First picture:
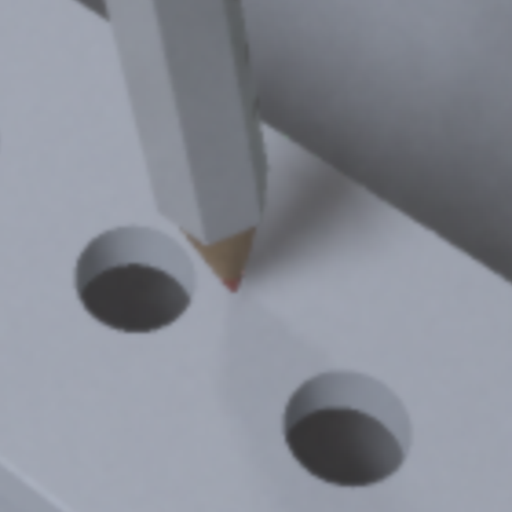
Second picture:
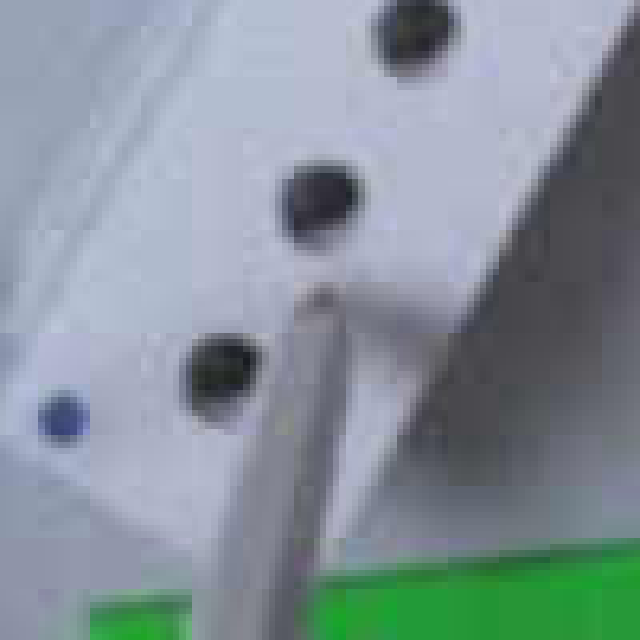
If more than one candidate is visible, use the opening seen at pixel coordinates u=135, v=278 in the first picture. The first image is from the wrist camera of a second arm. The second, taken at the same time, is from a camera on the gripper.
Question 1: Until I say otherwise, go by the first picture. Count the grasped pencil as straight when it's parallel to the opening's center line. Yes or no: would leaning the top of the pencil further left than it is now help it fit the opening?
no

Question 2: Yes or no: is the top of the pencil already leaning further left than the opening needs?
yes

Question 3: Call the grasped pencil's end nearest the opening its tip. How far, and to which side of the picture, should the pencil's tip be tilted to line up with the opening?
6° to the left

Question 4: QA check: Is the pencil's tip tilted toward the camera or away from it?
The tip is tilted 7° away from the camera.

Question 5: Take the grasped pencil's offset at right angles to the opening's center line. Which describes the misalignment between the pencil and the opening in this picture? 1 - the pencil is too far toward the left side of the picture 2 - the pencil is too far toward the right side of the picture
2

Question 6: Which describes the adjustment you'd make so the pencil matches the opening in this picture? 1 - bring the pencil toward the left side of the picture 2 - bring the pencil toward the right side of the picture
1

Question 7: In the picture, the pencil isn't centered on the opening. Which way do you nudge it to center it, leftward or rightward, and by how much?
Leftward, 7.3 mm
